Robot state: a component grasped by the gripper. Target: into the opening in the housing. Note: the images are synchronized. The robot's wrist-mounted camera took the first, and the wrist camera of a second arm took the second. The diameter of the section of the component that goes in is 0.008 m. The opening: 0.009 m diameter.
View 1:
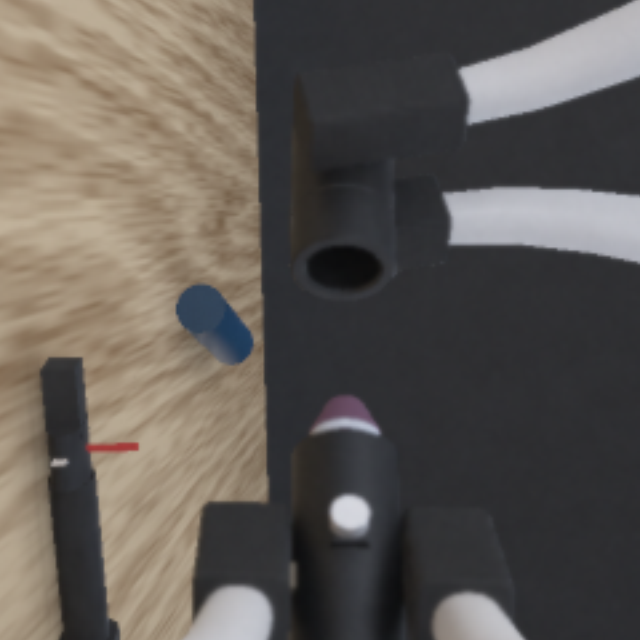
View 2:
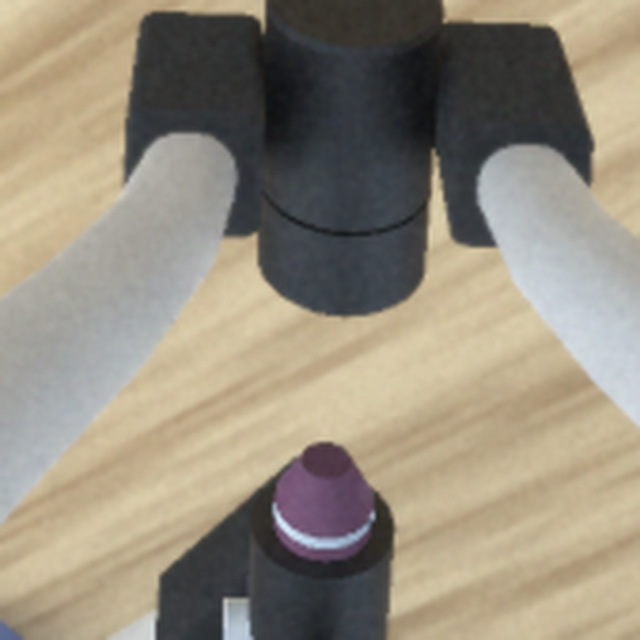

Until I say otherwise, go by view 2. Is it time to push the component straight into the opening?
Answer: Yes. It's lined up and straight, so push it straight in.
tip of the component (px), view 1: (344, 405)
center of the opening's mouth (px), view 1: (343, 270)
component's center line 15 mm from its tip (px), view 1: (346, 521)
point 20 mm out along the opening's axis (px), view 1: (345, 407)
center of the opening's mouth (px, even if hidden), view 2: (341, 263)
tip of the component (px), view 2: (326, 460)
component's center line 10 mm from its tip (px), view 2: (321, 552)
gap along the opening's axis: 20.0 mm
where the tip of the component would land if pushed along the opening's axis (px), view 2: (336, 262)
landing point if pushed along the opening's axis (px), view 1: (343, 268)
